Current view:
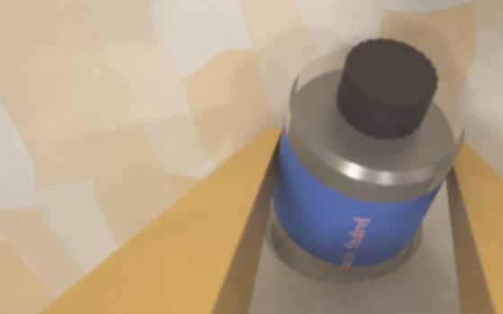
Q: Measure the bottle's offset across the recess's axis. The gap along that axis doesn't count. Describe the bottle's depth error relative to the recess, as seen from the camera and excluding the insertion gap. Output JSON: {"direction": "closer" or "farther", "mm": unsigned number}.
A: {"direction": "closer", "mm": 2.2}
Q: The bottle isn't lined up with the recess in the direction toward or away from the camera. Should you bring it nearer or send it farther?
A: Farther
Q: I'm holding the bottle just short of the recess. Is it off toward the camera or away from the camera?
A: It's off toward the camera.
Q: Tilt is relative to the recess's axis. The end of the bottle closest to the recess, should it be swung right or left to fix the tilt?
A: It should be swung right.
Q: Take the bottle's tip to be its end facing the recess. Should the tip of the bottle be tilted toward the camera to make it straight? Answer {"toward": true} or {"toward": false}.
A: {"toward": true}
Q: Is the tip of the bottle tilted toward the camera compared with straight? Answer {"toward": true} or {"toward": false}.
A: {"toward": false}
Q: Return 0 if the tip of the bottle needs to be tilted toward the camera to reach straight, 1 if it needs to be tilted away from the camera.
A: 0
